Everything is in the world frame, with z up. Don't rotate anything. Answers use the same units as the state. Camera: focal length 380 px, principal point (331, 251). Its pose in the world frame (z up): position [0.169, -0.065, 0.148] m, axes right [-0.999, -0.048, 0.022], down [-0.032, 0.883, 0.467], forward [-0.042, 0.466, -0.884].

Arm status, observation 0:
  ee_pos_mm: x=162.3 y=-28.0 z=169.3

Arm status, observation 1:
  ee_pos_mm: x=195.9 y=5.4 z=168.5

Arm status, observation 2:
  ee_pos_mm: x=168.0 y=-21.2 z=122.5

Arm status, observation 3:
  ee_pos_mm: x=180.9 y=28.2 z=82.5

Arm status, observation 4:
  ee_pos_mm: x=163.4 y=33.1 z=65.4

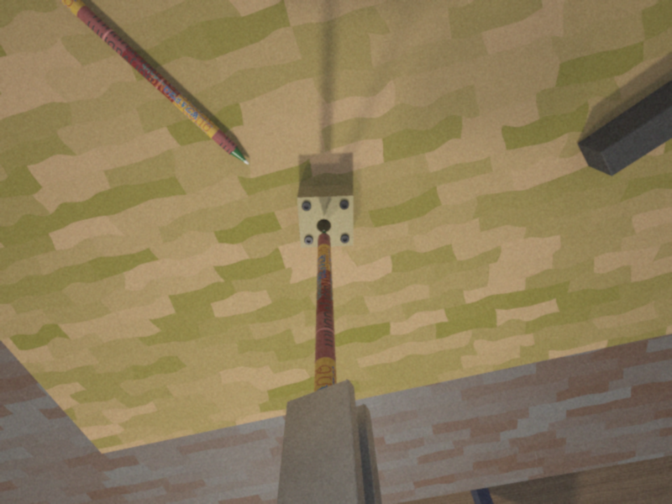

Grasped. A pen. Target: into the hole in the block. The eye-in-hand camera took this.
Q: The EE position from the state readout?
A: x=163.4 y=33.1 z=65.4
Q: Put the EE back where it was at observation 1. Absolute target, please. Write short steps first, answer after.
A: Now at x=163.4 y=33.1 z=65.4
Move by x=32.5 y=-27.7 z=103.1
x: 163.4 + 32.5 = 195.9
y: 33.1 - 27.7 = 5.4
z: 65.4 + 103.1 = 168.5
=> x=195.9 y=5.4 z=168.5
